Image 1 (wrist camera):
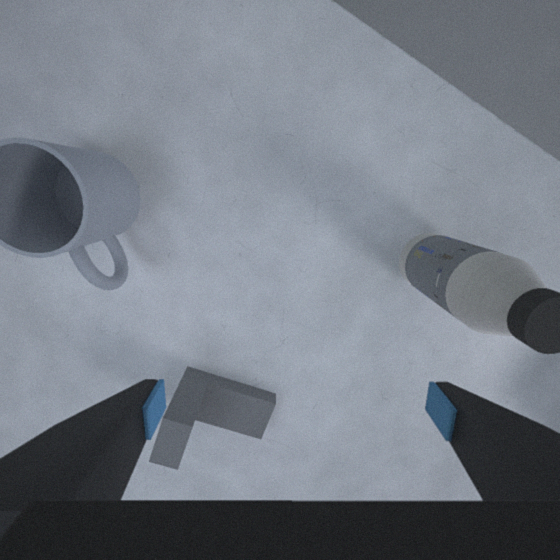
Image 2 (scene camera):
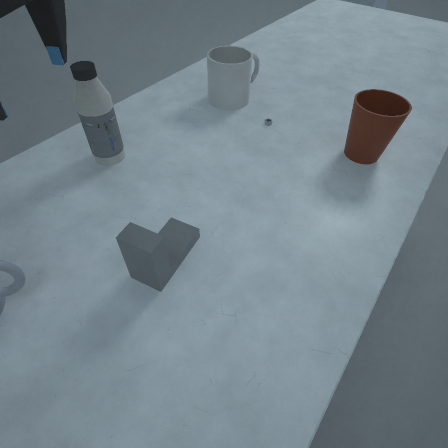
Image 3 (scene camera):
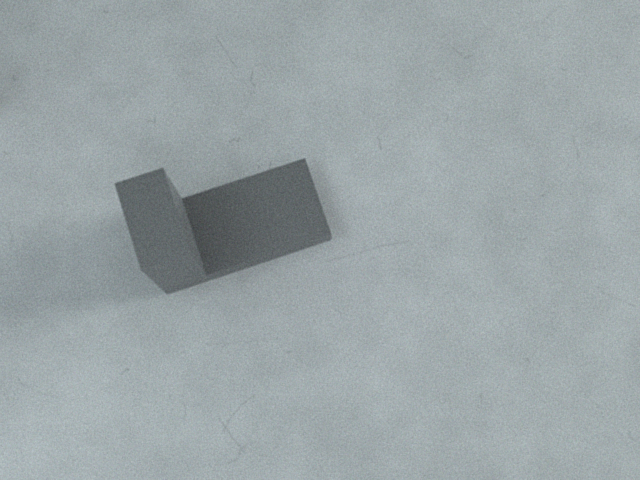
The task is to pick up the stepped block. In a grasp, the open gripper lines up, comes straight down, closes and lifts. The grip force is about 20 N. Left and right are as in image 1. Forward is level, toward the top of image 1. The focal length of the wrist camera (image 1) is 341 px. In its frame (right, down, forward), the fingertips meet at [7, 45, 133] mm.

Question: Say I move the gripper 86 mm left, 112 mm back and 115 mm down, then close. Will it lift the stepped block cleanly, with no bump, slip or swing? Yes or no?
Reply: Yes

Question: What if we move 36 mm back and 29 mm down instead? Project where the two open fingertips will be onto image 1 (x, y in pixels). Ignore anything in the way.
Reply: [190, 421] and [393, 422]

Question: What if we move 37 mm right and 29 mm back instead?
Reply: [262, 453] and [506, 454]

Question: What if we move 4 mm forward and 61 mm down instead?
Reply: [198, 322] and [380, 324]

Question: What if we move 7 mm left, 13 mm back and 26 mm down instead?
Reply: [169, 385] and [384, 387]

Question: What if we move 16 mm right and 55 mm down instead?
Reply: [226, 332] and [412, 334]

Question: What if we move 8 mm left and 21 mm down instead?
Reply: [162, 365] and [389, 367]

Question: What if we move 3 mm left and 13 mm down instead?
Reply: [167, 374] and [406, 376]

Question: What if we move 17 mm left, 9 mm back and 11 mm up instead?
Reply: [113, 431] and [391, 433]
